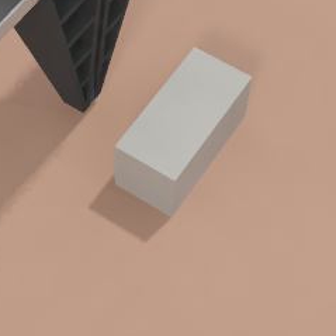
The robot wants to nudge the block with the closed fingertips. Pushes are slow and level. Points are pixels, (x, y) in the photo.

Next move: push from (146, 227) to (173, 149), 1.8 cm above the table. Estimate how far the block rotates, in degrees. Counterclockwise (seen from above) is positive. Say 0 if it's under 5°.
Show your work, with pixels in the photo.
In the photo, it goes mostly up.
The center of mass is at (183, 130). Projected to the push's height, it's at (184, 121).
The push's line passes through the center of mass.
Pushing up, through the center of mass, slides it with almost no turn.
Answer: 0
